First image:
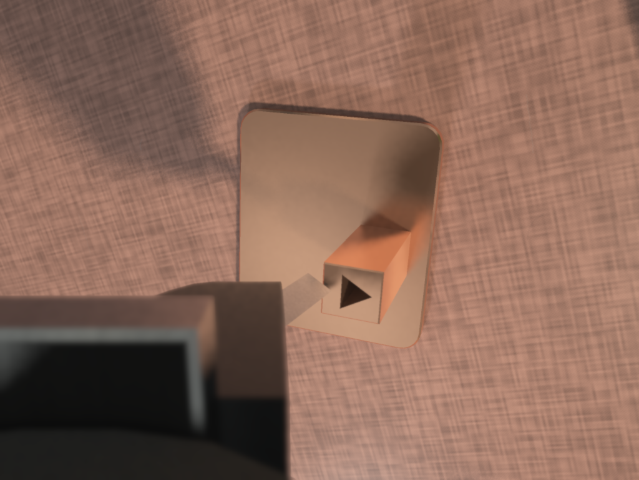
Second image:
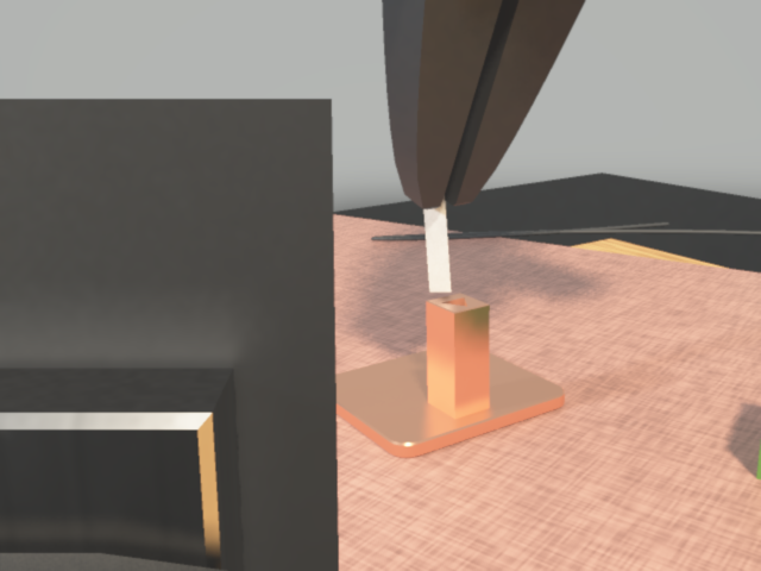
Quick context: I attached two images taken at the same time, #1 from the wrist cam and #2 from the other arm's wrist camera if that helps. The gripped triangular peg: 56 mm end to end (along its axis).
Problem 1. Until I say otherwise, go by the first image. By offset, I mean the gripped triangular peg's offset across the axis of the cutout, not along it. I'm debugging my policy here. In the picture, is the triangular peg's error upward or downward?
Upward

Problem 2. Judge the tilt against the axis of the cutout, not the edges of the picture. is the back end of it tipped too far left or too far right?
left

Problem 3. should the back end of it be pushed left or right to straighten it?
right

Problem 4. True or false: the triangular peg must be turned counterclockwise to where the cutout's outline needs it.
False

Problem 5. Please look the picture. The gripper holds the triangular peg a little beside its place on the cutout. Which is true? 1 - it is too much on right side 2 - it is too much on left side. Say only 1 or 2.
2

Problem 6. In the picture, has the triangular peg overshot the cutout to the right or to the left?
It has overshot to the left.
